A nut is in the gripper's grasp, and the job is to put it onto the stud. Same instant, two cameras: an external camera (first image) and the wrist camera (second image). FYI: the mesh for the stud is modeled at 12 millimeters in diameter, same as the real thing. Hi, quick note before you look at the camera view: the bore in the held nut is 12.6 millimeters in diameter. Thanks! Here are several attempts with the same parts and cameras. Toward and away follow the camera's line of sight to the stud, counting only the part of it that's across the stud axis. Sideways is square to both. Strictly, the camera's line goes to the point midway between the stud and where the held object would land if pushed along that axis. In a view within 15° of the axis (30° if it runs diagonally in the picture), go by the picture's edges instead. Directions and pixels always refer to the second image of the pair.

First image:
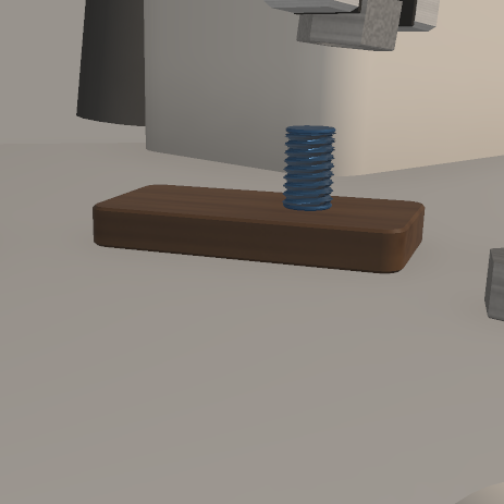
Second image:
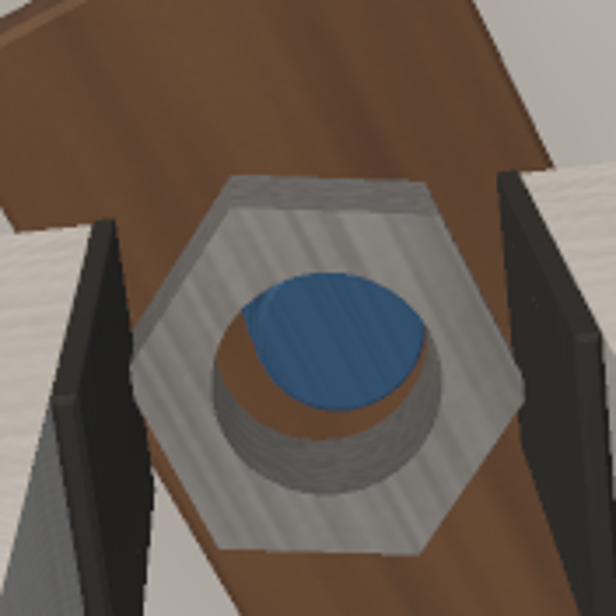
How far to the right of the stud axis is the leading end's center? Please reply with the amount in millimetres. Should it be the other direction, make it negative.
-1.4
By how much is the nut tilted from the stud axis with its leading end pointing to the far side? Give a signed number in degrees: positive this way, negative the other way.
+5
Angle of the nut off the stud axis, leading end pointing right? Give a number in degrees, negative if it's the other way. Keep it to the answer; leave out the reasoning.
+4
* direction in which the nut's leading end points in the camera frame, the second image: [-0.04, -0.26, 0.97]

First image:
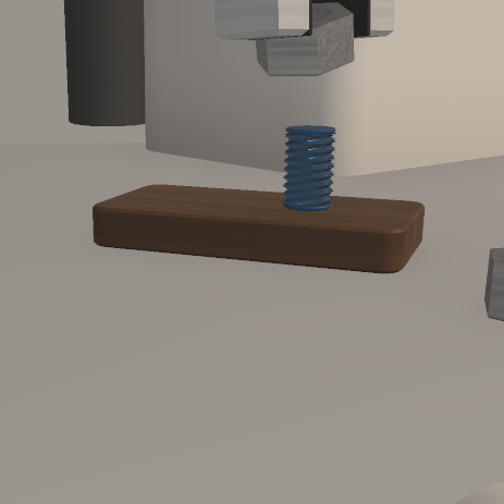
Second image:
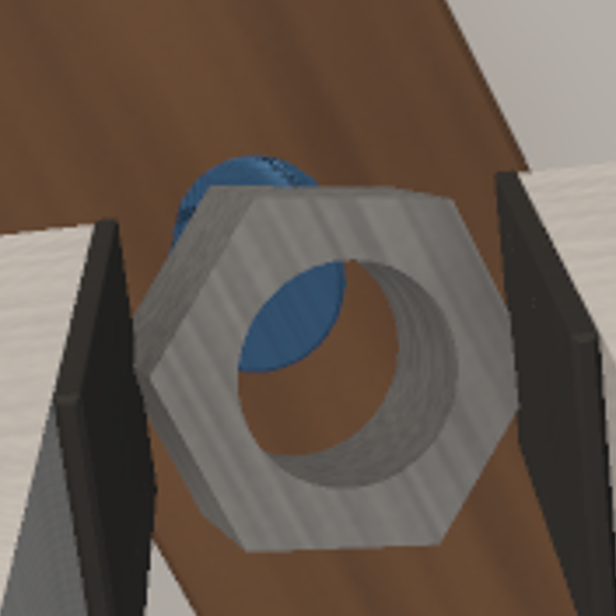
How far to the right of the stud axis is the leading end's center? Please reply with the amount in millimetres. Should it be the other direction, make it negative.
+2.5
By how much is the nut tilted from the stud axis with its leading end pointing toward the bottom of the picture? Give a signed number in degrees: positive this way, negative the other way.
+6
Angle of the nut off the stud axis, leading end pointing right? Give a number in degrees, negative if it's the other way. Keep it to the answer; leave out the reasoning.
-15
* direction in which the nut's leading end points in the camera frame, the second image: [-0.29, -0.13, 0.95]
